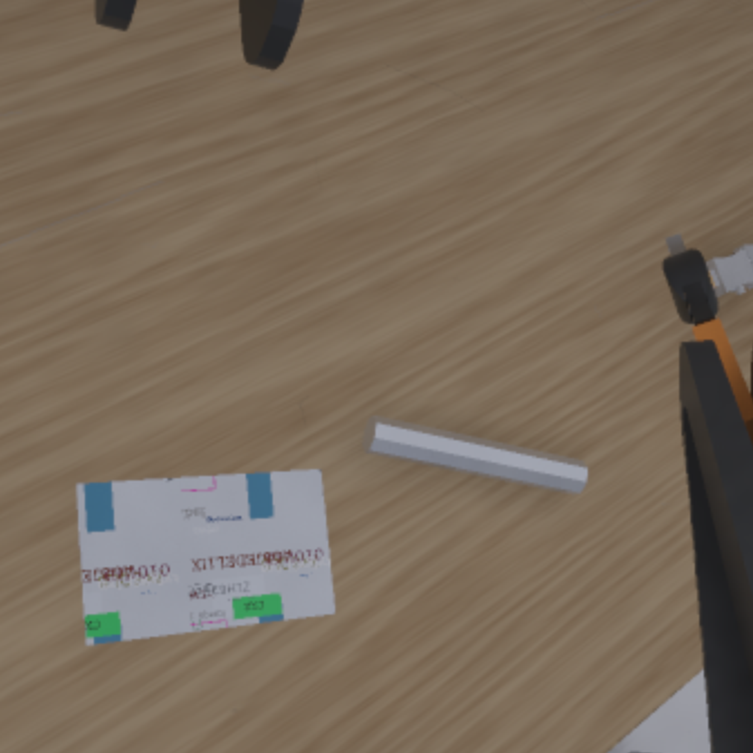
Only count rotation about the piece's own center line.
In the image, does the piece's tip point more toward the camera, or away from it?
Away

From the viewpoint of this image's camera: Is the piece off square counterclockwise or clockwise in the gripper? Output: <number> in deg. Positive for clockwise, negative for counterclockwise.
-15

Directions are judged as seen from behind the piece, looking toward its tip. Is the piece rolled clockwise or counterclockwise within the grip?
Counterclockwise
